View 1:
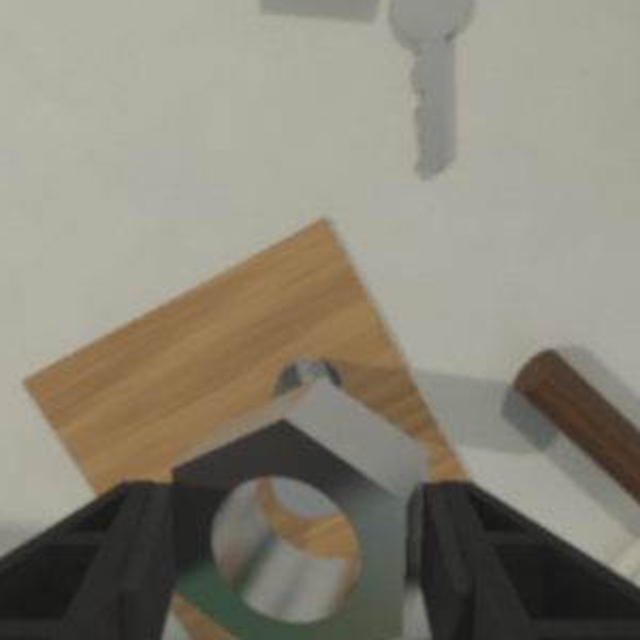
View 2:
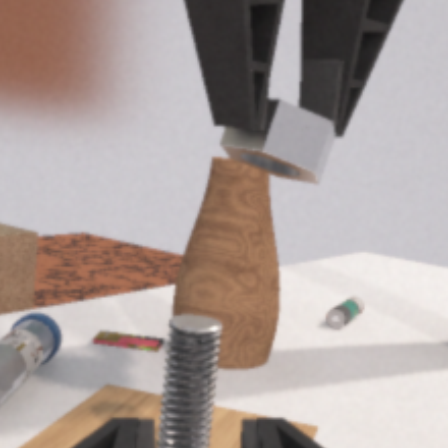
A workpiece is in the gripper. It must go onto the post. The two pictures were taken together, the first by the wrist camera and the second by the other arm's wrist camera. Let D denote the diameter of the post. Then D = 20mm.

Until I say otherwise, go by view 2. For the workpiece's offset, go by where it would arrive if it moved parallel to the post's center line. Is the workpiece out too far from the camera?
No
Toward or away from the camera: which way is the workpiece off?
Toward the camera
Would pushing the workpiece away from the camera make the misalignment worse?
No
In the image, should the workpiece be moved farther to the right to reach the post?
No
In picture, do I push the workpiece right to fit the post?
No
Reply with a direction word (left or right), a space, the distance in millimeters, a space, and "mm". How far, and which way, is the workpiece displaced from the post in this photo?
right 19.9 mm
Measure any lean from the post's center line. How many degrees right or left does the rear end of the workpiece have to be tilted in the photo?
13° left.
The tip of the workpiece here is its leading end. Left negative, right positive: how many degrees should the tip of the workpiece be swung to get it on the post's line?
13°
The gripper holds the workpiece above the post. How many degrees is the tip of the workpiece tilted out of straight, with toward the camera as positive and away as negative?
+13°
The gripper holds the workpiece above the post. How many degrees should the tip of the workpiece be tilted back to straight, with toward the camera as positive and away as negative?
-13°
